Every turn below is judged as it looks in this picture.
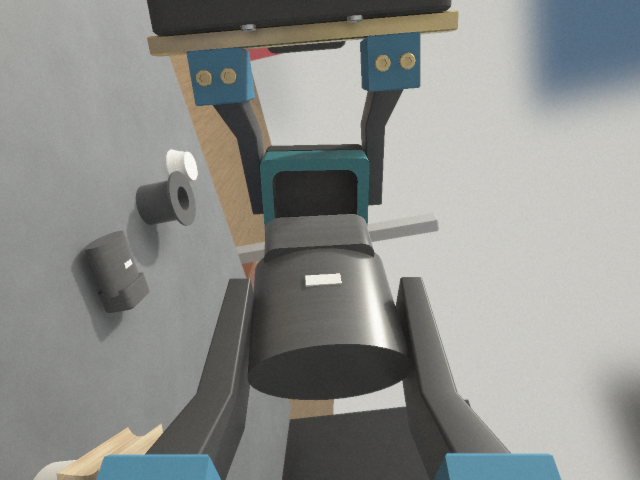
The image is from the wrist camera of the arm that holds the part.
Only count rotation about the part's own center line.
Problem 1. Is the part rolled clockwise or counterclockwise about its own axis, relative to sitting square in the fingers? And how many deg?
0 degrees

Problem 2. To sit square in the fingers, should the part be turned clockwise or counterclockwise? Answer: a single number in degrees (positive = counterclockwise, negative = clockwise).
0
